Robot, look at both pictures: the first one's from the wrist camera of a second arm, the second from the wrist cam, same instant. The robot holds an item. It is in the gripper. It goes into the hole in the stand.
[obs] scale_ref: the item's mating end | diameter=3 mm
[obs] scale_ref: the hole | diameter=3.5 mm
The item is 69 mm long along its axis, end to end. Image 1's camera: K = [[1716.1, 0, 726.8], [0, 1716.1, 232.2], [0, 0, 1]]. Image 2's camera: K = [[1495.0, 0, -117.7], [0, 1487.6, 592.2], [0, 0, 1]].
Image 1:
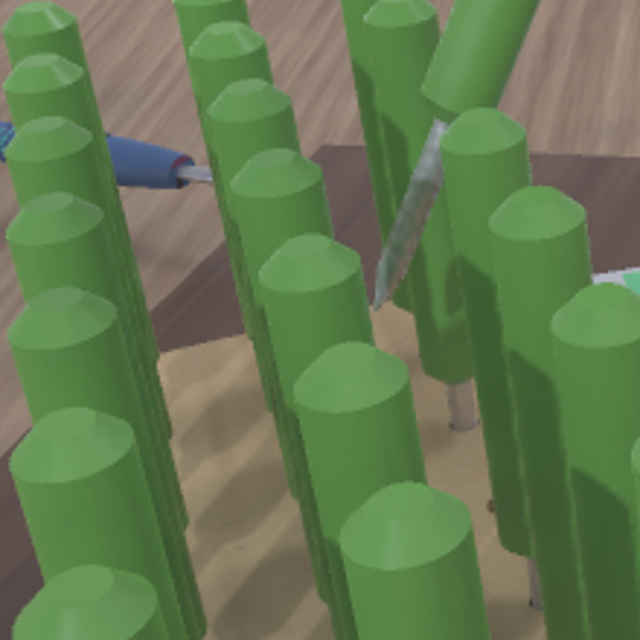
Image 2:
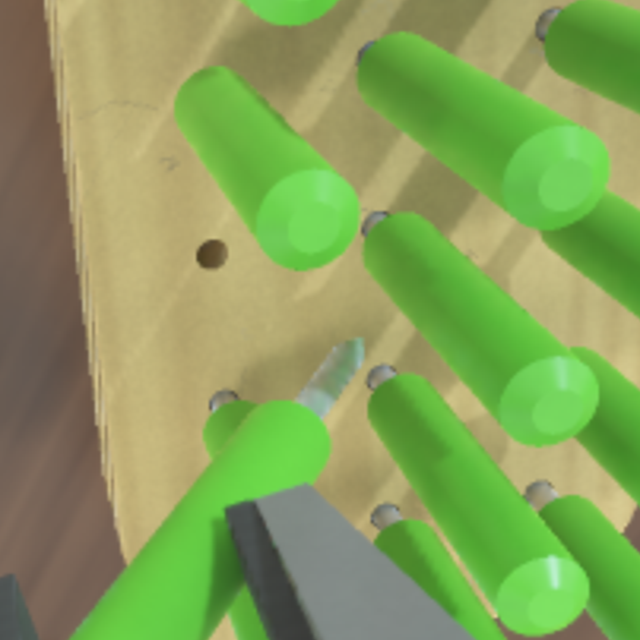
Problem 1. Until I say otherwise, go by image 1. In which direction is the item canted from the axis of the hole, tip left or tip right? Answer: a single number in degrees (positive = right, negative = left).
-28

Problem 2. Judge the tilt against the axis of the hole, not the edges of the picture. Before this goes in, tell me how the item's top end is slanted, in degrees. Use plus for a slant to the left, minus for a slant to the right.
-28°

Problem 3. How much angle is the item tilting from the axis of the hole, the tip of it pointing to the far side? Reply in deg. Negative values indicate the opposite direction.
-4

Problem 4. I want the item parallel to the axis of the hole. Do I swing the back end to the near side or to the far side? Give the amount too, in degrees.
4° to the near side

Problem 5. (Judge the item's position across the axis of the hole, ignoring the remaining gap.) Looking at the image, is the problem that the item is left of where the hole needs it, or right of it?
It's left of it.

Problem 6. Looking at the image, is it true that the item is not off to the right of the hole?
Yes

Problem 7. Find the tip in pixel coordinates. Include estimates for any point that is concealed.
[375, 310]

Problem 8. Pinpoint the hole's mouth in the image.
[502, 504]

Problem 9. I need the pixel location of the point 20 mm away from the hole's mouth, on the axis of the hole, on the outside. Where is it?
[479, 349]

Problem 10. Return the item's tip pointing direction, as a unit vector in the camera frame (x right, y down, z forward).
[-0.40, 0.88, 0.27]

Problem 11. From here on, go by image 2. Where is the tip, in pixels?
[360, 338]

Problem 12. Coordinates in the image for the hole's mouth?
[212, 254]

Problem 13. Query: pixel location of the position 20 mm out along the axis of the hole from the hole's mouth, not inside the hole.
[245, 312]

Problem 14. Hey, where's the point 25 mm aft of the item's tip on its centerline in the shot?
[280, 448]

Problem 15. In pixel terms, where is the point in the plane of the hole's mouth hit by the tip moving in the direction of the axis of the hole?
[301, 259]

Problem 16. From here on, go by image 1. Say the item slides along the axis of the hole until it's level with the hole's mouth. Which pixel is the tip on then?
[412, 516]
